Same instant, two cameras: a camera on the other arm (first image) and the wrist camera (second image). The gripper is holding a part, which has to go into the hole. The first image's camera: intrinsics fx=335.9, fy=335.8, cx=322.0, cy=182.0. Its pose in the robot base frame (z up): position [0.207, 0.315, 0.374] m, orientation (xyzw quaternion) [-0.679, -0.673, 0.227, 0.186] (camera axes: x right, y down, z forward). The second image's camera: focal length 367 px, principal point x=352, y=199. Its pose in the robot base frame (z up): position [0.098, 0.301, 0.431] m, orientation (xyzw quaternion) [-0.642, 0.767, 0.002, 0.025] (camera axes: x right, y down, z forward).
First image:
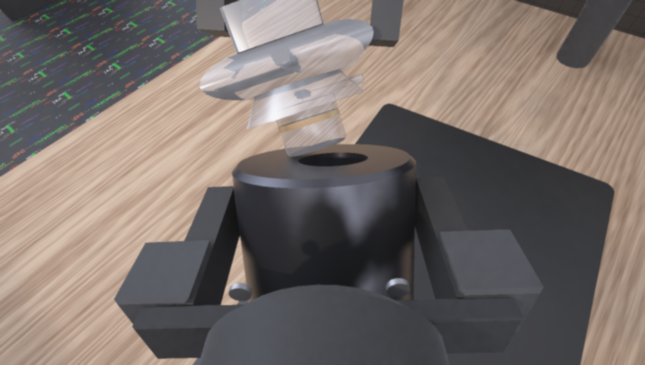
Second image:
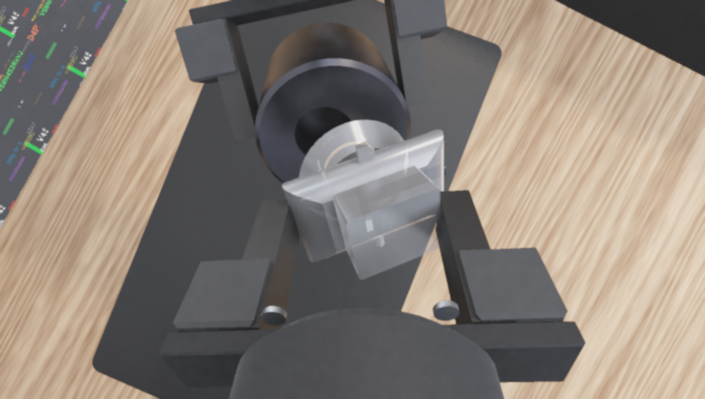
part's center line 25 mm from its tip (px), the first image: x=297, y=83
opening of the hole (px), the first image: x=332, y=158
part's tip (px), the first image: x=317, y=146
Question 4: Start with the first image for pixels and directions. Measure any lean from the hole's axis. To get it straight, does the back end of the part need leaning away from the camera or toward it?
Toward the camera
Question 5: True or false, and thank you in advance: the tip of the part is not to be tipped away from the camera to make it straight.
False
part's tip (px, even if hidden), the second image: x=344, y=156
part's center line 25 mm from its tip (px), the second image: x=365, y=188
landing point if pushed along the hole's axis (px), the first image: x=317, y=154
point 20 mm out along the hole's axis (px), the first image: x=330, y=101
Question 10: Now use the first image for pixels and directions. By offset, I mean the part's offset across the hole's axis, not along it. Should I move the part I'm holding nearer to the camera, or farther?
I should move it nearer.
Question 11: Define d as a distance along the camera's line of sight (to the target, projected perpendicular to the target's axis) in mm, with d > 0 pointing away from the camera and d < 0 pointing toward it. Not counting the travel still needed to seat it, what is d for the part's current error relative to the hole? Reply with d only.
10
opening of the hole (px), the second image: x=325, y=135
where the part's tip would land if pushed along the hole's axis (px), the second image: x=343, y=153
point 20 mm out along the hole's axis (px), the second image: x=327, y=161
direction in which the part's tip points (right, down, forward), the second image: [-0.34, -0.57, 0.75]
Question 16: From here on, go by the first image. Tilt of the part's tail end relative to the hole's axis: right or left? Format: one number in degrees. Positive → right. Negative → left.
-14
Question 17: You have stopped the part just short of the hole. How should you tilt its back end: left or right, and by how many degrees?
Right, 14°
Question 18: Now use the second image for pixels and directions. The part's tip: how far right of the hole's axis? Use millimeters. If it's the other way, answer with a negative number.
7
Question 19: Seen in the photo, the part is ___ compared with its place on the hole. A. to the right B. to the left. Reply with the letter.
A
